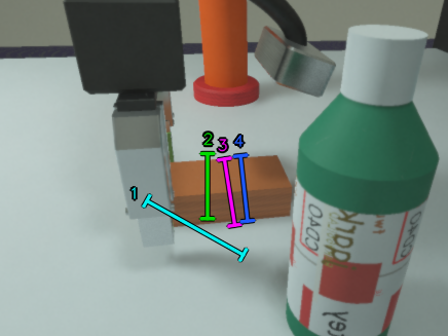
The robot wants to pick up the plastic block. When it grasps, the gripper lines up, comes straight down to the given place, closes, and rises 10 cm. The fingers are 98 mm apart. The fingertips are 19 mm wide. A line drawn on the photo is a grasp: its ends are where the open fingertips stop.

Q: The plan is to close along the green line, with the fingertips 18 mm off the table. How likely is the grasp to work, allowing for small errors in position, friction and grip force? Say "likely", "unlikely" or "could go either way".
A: likely
